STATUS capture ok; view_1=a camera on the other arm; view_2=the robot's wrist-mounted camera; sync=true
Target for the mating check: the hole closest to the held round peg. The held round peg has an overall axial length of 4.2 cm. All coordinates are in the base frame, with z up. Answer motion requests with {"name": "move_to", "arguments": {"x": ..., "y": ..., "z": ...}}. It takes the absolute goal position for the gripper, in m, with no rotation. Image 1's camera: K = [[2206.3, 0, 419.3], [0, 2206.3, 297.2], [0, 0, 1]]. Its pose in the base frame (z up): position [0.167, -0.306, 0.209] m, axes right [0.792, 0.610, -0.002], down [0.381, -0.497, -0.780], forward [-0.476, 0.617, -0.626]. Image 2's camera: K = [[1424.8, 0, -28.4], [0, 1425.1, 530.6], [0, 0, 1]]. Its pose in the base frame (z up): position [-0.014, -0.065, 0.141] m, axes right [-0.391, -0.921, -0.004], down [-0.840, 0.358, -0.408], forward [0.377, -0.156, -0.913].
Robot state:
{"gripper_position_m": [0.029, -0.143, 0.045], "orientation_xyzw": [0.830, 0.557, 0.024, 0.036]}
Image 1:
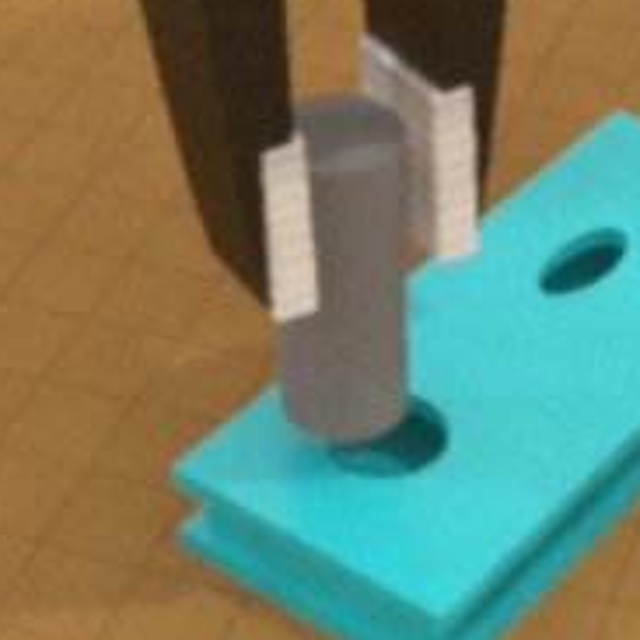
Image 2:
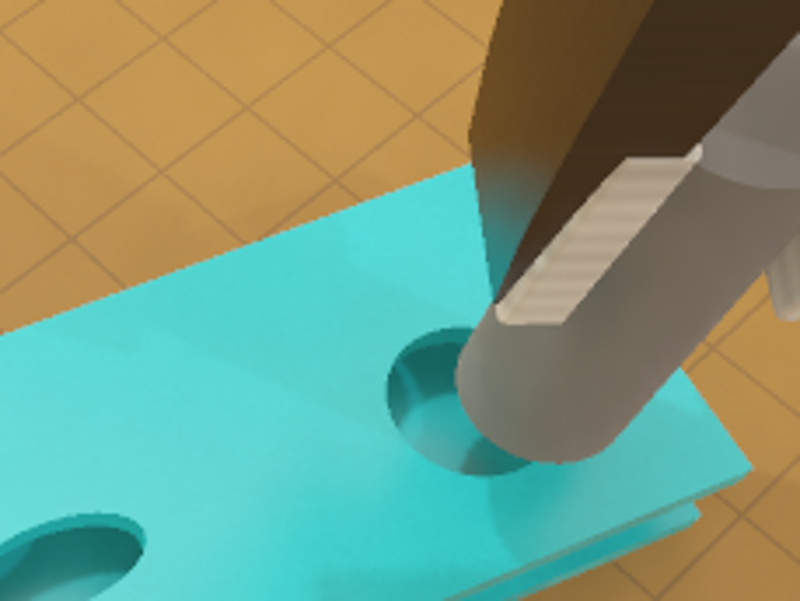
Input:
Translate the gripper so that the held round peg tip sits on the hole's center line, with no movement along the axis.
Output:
{"name": "move_to", "arguments": {"x": 0.033, "y": -0.140, "z": 0.045}}

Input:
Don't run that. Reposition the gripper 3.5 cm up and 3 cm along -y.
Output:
{"name": "move_to", "arguments": {"x": 0.029, "y": -0.173, "z": 0.080}}
